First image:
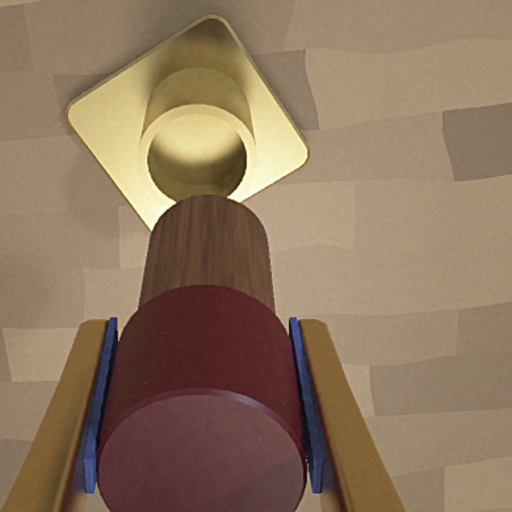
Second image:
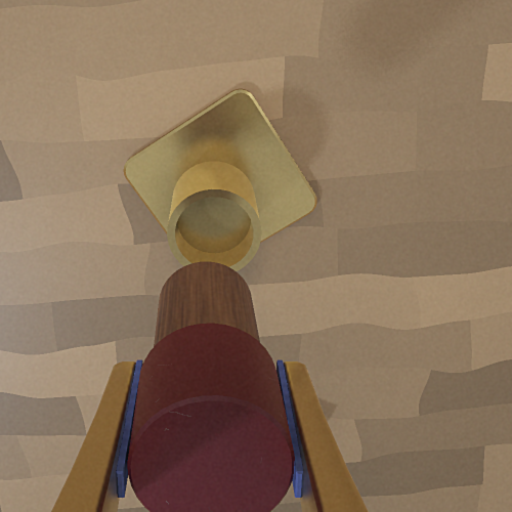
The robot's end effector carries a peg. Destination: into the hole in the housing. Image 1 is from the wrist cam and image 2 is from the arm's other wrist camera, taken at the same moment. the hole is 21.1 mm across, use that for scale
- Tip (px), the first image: [208, 248]
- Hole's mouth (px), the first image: [197, 161]
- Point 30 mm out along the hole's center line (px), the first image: [196, 227]
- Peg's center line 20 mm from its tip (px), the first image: [206, 318]
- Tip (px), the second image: [205, 304]
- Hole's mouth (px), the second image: [214, 234]
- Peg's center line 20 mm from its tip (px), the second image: [207, 354]
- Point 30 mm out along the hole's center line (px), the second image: [215, 284]
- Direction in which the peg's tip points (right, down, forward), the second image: [-0.02, -0.32, 0.95]
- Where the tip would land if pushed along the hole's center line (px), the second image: [206, 235]
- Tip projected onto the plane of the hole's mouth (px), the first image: [207, 159]
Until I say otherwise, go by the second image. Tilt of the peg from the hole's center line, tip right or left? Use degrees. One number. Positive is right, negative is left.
-1
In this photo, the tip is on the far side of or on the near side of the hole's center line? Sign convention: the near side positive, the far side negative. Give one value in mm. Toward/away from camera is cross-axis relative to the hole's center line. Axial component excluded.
0
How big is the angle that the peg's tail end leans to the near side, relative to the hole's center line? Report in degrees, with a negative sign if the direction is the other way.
1
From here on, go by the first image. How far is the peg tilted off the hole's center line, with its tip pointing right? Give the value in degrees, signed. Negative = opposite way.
1
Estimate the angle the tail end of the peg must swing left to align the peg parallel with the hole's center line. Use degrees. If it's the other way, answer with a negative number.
-1
